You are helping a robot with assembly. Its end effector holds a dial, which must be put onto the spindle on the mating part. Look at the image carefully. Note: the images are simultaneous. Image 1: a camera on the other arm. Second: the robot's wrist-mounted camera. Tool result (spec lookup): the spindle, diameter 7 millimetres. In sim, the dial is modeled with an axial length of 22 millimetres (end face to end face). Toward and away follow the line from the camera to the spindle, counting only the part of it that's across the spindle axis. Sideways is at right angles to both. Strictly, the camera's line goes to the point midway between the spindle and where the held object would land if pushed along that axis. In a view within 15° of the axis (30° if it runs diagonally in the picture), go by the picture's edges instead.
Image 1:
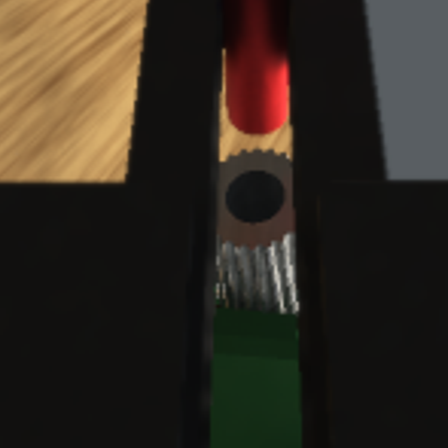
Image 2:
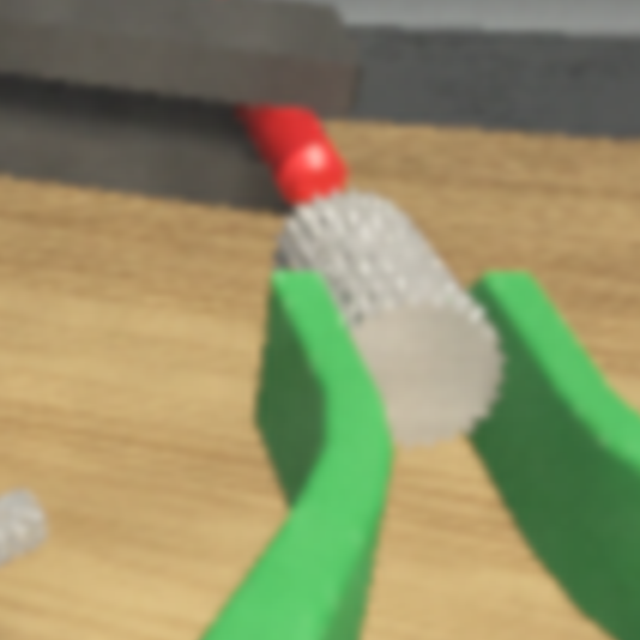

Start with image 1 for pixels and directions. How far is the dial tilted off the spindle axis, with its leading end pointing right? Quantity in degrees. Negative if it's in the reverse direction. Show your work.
Leading end at [255, 196]
20 mm back along its center line: [271, 287]
If it were straight, that would be at [257, 281]
The difference has a component of 14.6 px right
At about 7.61 px/mm, that's 14.6 / 7.61 = 1.9 mm
Its tail end leans asin(1.9 / 20) = 5° that way, so its leading end points left
Answer: -5
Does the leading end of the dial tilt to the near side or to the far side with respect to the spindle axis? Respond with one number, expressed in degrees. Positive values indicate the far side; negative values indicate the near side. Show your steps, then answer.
Leading end at [255, 196]
20 mm back along its center line: [271, 287]
If it were straight, that would be at [257, 281]
The difference has a component of 7.6 px to the near side
At about 7.32 px/mm, that's 7.6 / 7.32 = 1.0 mm
Its tail end leans asin(1.0 / 20) = 3° that way, so its leading end points to the far side
Answer: 3
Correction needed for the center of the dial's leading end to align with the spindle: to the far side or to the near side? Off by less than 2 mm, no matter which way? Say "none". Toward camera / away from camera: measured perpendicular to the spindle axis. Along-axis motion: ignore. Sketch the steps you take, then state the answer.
Image 1: leading end at [255, 196], spindle at [257, 116]
Image 2: leading end at [344, 257], spindle at [317, 184]
Let g be the gap along the axis, d the offset away from image 1's camera, and s the offset to the right in image 1
s ≈ -0.5 mm
In image 1 it looks 9.3 mm out along the axis: 0.58 g - 0.81 d = 9.3
In image 2 it looks 7.2 mm out along the axis: 0.55 g + 0.52 d - 0.65 s = 7.2
Solving: g = 13.9 mm, d = -1.5 mm
Answer: none
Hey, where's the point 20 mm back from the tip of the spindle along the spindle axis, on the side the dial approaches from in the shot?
[259, 212]
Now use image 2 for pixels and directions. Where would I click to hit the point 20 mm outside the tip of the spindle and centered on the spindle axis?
[382, 289]
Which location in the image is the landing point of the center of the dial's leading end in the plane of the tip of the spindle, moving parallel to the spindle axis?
[302, 187]
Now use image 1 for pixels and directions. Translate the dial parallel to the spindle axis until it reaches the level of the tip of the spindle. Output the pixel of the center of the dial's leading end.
[253, 128]
